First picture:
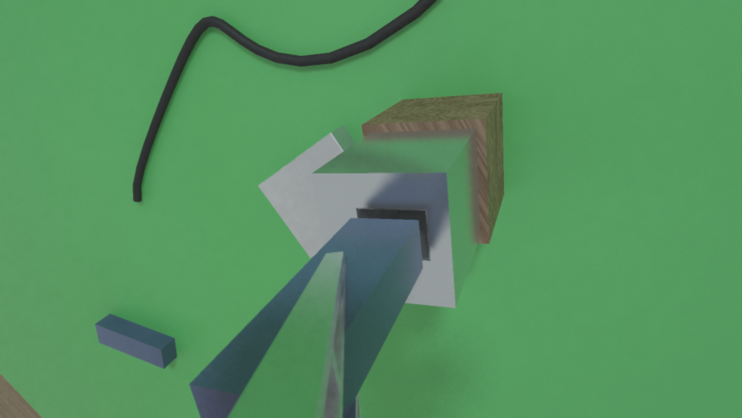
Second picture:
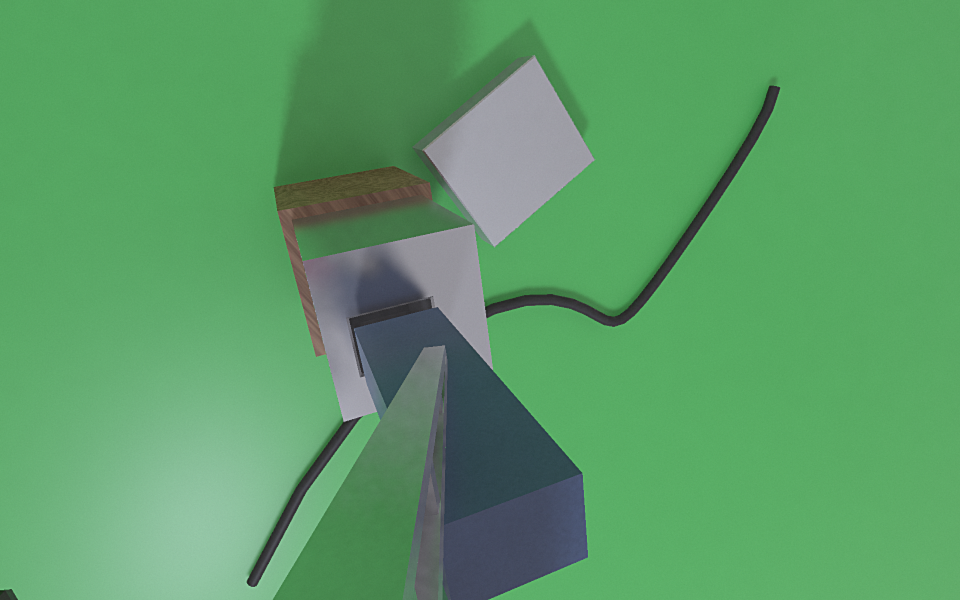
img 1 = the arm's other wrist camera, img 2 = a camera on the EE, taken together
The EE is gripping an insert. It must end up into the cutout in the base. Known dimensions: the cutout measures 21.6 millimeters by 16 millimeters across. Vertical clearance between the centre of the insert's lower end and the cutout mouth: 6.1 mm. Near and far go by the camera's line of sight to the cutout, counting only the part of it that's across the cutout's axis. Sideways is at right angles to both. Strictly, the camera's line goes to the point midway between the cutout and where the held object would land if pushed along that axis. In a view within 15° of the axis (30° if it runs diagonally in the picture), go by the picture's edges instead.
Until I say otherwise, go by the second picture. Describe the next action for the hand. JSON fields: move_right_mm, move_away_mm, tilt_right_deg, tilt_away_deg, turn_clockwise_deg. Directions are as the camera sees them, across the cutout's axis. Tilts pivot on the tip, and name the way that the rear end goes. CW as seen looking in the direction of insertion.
{"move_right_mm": -0.1, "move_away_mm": 0.0, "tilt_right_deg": 0, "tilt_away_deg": 0, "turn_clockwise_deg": 0}
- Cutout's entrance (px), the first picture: (393, 234)
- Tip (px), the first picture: (386, 242)
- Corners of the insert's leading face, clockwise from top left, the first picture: (350, 217), (418, 220), (423, 268), (357, 263)
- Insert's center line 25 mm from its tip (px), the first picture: (354, 286)
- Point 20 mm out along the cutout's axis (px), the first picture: (370, 265)
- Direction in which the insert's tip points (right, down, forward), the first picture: [0.35, -0.39, 0.85]
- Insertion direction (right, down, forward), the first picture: [0.35, -0.39, 0.85]
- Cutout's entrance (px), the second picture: (396, 336)
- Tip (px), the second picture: (402, 345)
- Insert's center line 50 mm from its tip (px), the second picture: (467, 457)
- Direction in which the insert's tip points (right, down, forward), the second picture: [-0.35, -0.31, 0.88]
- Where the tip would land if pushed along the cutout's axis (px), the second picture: (396, 336)
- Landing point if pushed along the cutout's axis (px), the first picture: (392, 234)
